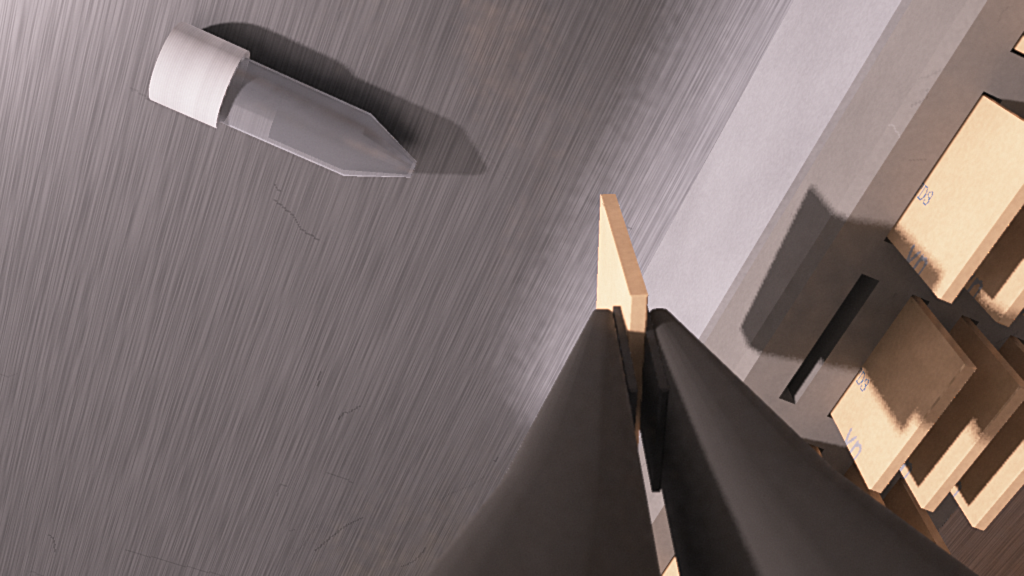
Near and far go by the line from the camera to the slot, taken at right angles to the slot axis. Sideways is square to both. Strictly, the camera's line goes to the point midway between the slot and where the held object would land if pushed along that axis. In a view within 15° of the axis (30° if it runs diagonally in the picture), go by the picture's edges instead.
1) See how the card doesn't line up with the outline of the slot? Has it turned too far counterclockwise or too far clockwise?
counterclockwise
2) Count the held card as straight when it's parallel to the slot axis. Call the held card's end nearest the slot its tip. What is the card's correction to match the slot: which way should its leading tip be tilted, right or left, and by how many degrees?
Right, 2 degrees
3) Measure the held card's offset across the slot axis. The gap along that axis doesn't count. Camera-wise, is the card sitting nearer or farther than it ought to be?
nearer
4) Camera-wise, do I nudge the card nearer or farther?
farther
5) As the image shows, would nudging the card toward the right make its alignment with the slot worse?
No
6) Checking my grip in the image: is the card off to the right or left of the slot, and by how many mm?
Left, 27 mm
